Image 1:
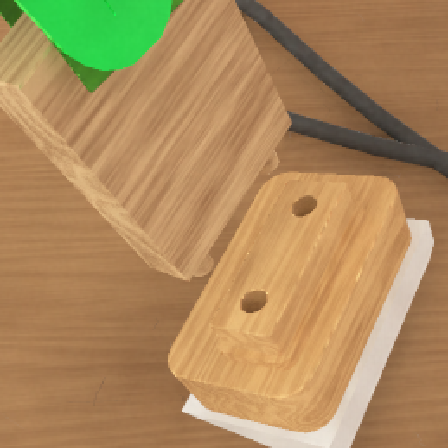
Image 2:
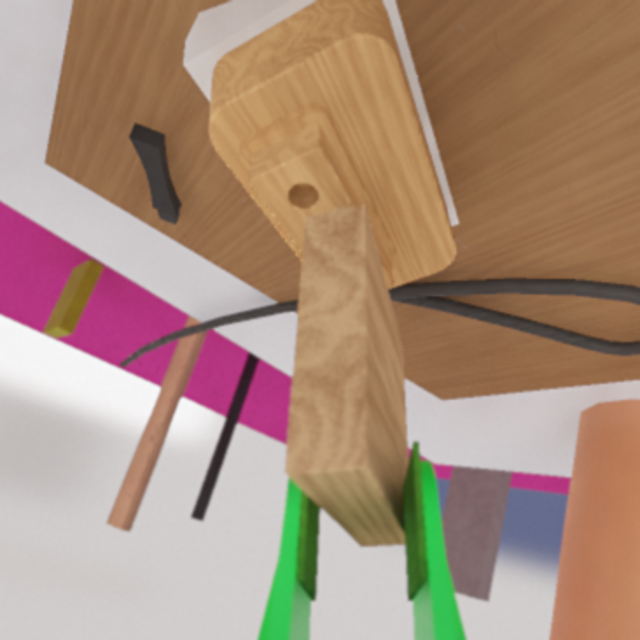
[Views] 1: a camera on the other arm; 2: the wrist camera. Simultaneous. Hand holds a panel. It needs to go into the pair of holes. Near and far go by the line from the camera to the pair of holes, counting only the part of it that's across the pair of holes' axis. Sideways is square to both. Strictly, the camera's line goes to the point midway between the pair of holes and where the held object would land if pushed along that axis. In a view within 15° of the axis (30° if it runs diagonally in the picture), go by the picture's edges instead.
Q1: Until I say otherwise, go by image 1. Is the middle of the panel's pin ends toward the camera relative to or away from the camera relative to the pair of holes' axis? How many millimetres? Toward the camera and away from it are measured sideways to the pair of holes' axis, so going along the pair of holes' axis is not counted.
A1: 5.6 mm away

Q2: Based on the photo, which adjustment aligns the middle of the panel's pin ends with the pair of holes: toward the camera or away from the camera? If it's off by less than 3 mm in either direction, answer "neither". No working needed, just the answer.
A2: Toward
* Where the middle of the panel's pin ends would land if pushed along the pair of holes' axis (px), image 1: (256, 248)
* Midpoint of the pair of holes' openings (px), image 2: (332, 241)

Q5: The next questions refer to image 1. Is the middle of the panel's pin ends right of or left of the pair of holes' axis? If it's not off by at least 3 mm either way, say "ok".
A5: Left

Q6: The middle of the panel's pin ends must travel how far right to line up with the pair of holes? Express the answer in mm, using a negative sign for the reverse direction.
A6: 4.9

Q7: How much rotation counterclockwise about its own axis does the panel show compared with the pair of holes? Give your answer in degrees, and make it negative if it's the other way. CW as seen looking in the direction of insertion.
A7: -9
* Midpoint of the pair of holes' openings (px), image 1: (279, 251)
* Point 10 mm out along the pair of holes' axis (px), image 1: (264, 224)
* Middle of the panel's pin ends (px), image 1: (236, 215)
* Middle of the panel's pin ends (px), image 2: (362, 268)
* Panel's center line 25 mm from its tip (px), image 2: (362, 349)
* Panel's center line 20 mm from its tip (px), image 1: (198, 159)
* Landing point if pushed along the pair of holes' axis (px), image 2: (358, 232)
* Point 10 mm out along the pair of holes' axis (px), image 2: (335, 271)

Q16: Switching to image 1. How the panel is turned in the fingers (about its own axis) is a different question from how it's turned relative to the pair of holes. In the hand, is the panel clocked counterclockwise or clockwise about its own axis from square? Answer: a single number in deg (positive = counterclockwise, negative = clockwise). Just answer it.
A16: 13

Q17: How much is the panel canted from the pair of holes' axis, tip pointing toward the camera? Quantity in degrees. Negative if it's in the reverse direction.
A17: -6

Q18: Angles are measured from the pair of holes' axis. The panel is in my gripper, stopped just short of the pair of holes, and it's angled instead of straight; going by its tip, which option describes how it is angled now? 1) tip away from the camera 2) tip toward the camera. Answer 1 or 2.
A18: 1

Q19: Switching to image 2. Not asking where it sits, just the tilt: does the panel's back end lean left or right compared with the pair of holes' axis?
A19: Left

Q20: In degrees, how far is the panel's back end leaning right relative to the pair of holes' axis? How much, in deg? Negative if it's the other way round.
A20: -5
